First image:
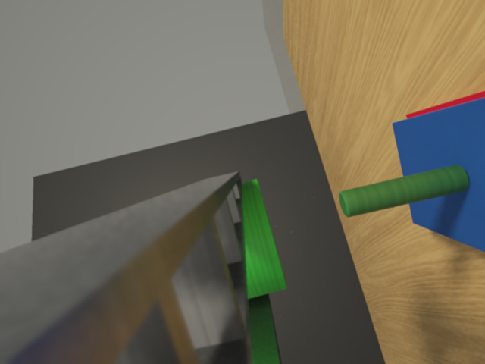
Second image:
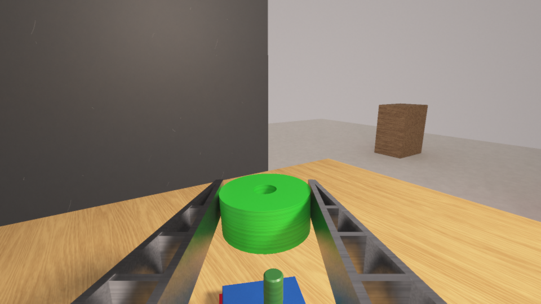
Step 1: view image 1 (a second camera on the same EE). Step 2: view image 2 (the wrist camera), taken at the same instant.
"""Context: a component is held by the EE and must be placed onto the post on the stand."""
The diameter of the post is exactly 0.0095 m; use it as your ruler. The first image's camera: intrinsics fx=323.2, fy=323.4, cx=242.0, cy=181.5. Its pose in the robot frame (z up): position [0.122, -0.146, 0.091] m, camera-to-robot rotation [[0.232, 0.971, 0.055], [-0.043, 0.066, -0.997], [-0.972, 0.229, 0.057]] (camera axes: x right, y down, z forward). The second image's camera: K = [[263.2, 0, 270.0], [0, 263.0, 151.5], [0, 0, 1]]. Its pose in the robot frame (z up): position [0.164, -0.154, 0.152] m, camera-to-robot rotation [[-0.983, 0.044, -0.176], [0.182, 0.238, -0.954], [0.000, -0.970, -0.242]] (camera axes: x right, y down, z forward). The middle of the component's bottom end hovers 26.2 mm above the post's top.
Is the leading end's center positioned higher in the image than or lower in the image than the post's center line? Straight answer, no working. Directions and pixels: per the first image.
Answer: lower
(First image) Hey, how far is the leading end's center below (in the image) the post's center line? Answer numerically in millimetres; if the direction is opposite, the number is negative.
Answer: 4
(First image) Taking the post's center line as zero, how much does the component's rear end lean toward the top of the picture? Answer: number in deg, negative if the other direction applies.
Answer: -2
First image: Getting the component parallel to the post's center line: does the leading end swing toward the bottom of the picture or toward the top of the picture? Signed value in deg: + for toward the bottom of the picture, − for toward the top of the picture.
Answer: 2
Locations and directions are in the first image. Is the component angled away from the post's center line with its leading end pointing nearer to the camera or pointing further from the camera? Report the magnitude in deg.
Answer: 1° further
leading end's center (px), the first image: (271, 232)
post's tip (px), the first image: (342, 204)
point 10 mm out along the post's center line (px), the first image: (314, 210)
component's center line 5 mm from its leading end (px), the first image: (258, 235)
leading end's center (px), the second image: (266, 226)
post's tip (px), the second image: (273, 274)
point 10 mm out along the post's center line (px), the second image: (273, 255)
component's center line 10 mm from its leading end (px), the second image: (265, 206)
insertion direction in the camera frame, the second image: [0.00, 0.97, 0.24]
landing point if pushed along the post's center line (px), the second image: (266, 277)
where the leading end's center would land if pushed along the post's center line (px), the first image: (346, 215)
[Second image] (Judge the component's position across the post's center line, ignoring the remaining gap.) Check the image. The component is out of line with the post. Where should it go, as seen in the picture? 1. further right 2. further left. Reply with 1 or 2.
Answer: 1
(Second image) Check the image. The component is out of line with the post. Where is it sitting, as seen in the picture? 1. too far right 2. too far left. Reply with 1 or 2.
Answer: 2
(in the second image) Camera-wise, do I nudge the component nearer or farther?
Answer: farther
